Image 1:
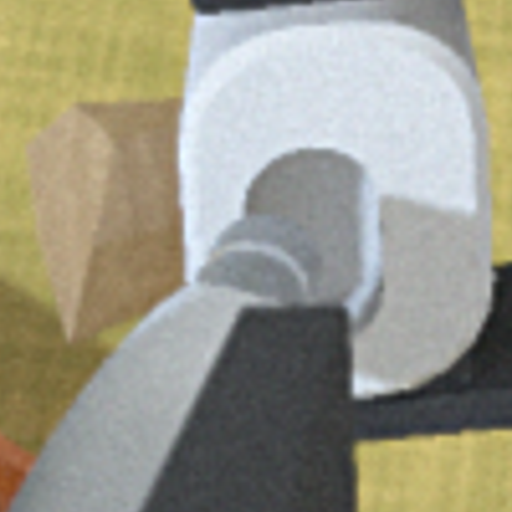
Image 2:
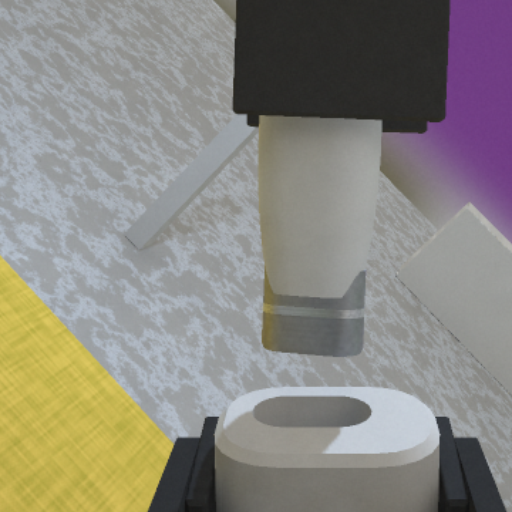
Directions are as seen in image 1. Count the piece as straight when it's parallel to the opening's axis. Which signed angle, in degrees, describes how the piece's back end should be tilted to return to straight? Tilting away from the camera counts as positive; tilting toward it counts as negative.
+2°
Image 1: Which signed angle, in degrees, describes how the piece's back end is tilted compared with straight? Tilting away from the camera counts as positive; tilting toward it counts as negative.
-2°
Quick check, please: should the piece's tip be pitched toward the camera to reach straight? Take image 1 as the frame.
Yes
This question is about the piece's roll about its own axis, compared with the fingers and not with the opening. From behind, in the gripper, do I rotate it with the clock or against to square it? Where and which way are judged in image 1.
against
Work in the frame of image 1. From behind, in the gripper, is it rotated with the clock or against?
with
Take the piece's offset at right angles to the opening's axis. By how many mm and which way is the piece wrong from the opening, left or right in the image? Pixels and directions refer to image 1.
3.1 mm left
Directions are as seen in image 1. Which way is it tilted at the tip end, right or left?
right
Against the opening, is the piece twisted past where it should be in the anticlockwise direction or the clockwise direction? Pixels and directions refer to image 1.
clockwise
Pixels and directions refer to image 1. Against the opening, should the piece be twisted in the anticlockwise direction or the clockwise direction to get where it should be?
anticlockwise
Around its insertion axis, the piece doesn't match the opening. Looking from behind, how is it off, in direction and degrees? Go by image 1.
Clockwise by 14°
